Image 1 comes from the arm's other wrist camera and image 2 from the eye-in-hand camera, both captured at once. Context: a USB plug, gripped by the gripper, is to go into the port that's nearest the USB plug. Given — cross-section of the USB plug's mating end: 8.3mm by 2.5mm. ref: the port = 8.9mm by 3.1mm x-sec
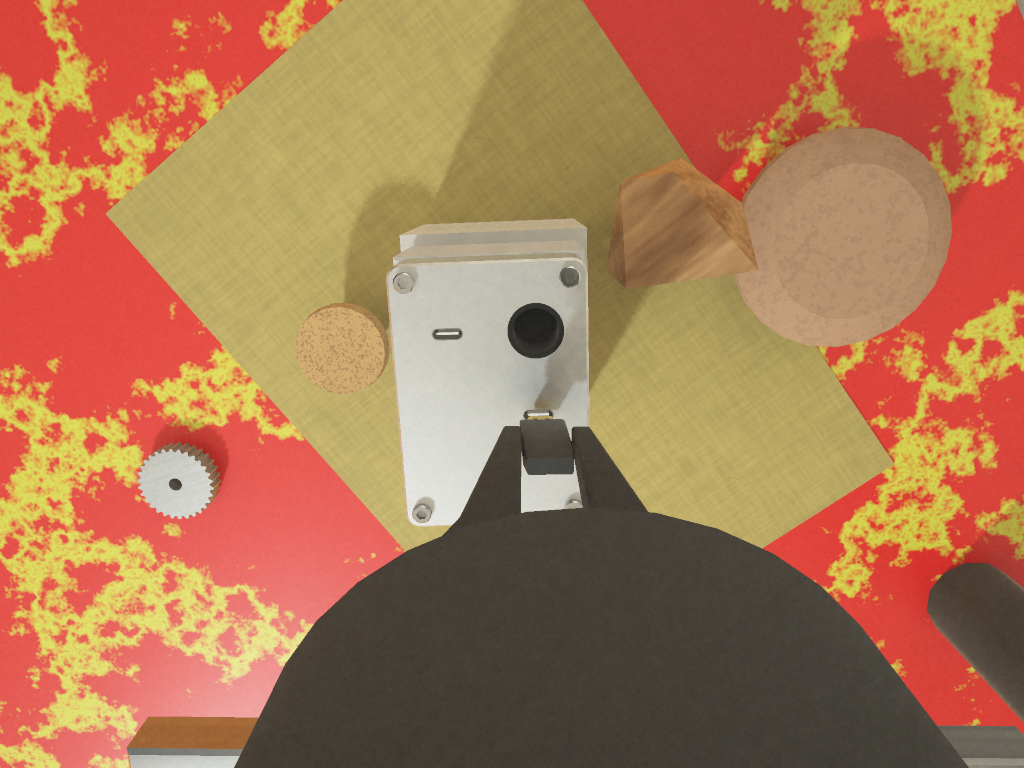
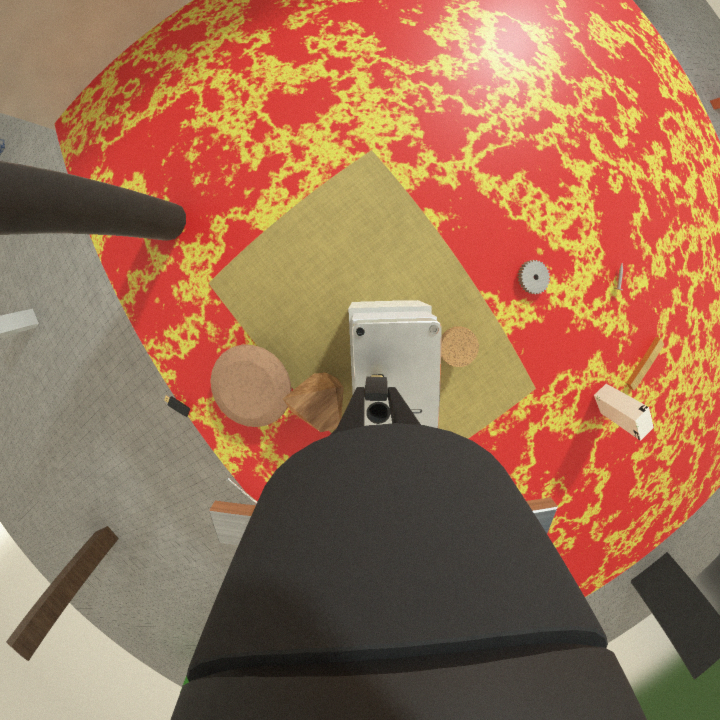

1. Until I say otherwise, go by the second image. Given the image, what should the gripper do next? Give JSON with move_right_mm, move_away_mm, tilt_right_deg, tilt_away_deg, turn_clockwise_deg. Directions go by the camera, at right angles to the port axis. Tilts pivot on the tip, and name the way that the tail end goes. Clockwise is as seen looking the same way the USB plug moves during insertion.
{"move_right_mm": 0.6, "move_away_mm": 0.7, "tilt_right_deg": 2, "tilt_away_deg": 0, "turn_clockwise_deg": -2}
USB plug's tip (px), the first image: (540, 419)
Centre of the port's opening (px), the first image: (538, 415)
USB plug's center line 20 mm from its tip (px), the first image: (545, 441)
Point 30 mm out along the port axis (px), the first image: (540, 449)
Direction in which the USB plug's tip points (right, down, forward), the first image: [-0.03, -0.27, 0.96]
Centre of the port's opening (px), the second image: (377, 376)
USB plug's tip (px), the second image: (376, 377)
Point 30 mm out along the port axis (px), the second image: (379, 391)
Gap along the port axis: 2.3 mm
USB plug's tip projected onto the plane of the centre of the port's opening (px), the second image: (376, 376)
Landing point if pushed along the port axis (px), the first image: (540, 417)
